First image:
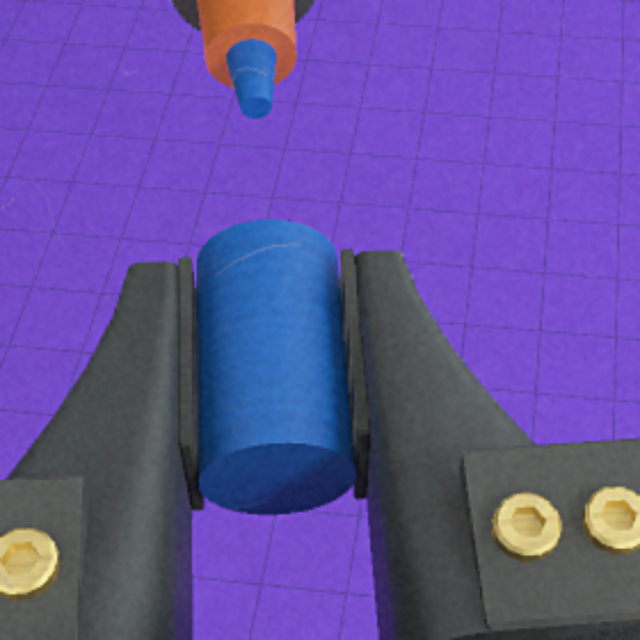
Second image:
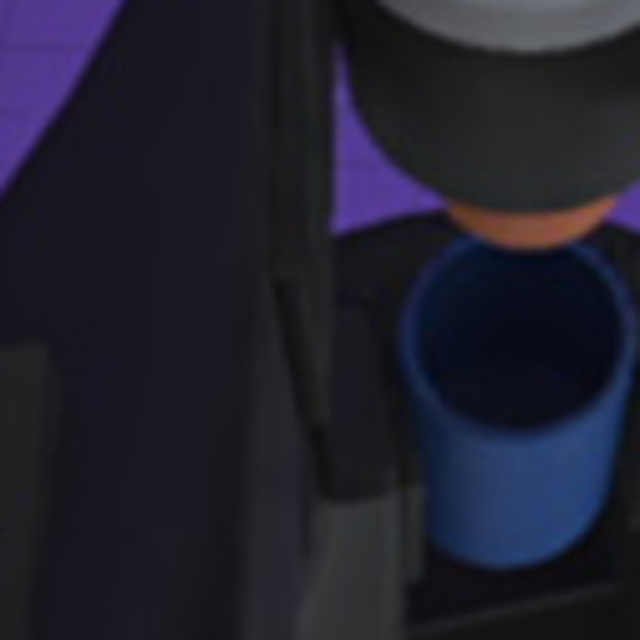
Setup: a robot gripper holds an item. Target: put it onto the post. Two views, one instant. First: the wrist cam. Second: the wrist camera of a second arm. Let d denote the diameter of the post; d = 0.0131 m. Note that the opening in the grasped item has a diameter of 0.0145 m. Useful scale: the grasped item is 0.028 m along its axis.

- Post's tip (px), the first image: (256, 107)
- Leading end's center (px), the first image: (267, 261)
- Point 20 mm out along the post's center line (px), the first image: (268, 231)
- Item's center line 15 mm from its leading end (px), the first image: (272, 371)
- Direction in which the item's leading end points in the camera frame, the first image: [-0.10, -0.81, 0.57]
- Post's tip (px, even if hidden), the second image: (529, 217)
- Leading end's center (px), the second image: (518, 331)
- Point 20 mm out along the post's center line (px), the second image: (529, 337)
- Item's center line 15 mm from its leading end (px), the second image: (510, 405)
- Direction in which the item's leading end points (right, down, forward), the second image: [0.16, -0.48, -0.86]
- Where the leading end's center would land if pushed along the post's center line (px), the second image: (516, 194)
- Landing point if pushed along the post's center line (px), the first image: (253, 117)
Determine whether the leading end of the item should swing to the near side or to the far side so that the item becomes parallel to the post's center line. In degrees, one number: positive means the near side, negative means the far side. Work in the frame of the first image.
-1
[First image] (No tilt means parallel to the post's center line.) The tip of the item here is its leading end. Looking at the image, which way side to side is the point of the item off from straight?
Right
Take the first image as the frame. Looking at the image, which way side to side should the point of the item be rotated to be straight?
Left
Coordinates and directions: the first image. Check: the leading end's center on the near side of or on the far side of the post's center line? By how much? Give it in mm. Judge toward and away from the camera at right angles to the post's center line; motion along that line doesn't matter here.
1.7 mm to the far side
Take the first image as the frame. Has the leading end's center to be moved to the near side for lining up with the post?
Yes
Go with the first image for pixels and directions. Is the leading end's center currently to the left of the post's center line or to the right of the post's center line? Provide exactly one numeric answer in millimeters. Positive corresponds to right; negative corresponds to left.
-0.5
